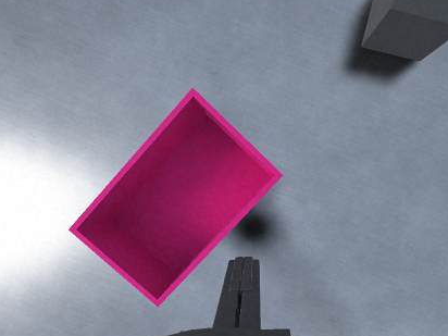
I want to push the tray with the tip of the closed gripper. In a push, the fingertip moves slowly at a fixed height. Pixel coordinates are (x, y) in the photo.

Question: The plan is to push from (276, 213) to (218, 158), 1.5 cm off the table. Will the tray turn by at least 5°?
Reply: Yes.
